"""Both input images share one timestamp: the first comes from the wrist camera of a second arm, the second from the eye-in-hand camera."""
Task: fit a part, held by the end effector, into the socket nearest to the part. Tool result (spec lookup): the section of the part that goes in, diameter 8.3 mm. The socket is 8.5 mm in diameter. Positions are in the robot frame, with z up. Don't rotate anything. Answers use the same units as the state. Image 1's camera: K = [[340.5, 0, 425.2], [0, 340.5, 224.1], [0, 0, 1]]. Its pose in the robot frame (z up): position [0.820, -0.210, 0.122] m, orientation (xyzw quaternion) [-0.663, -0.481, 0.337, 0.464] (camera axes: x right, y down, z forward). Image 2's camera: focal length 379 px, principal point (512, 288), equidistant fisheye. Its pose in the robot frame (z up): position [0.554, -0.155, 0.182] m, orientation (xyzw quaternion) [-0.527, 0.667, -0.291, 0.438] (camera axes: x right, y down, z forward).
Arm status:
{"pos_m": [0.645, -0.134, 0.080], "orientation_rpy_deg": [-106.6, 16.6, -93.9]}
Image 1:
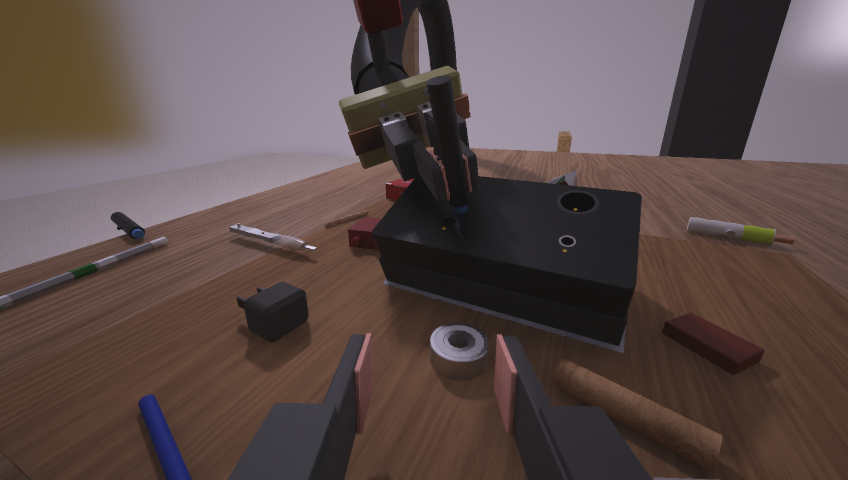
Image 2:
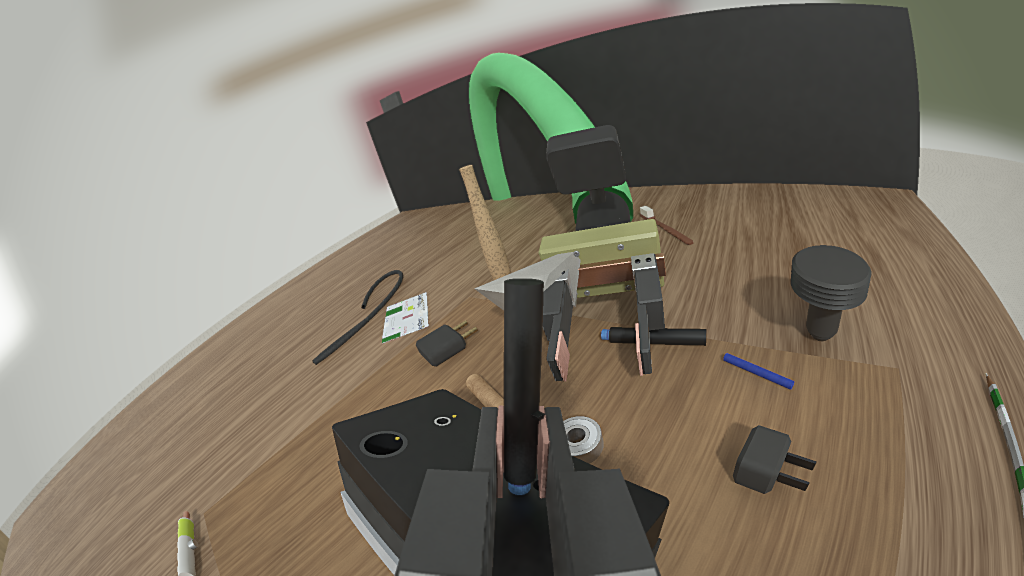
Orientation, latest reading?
[-106.6, 16.6, -93.9]

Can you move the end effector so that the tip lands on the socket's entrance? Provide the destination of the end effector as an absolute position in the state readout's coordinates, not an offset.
[0.648, -0.143, 0.075]
